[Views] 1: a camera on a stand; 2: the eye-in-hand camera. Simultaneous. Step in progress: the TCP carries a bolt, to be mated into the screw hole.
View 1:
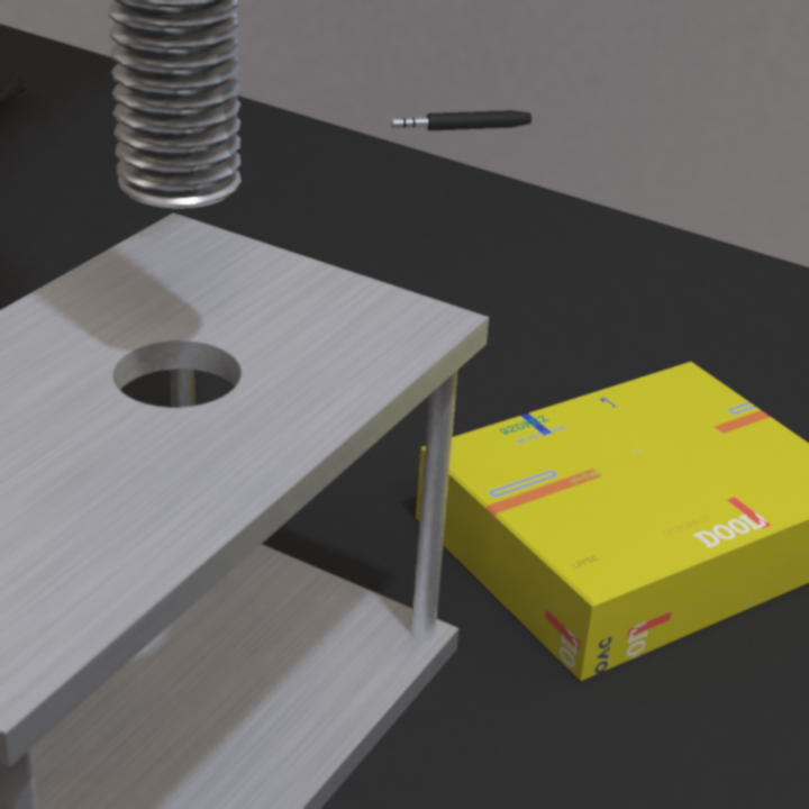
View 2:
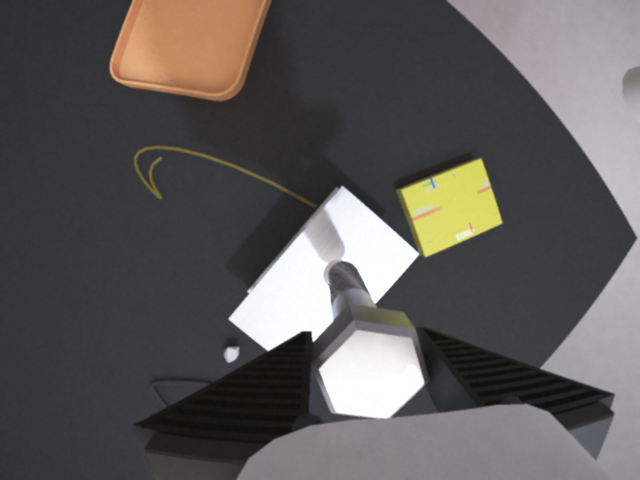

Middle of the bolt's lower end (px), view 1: [179, 183]
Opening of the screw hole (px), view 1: [177, 373]
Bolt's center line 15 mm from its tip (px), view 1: [176, 95]
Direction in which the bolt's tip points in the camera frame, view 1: [-0.06, 0.84, 0.54]
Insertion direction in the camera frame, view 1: [-0.06, 0.84, 0.54]
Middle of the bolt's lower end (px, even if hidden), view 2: [343, 276]
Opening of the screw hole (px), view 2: [338, 274]
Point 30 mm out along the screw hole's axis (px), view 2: [340, 285]
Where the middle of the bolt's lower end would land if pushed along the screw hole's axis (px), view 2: [340, 265]
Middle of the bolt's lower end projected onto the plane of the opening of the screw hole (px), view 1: [184, 353]
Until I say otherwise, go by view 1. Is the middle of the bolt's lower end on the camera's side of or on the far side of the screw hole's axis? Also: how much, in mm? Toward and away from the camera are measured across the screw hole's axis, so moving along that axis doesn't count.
6.5 mm to the far side
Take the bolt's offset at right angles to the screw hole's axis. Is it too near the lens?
No
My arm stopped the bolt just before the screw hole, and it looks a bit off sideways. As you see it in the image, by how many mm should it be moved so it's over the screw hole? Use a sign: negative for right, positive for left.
+1.3 mm
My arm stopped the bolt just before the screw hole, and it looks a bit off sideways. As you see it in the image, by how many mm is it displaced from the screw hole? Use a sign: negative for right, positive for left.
-1.3 mm
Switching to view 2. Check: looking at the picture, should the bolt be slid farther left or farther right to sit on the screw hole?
Farther left
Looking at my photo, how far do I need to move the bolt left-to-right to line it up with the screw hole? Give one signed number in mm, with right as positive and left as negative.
-1.5 mm
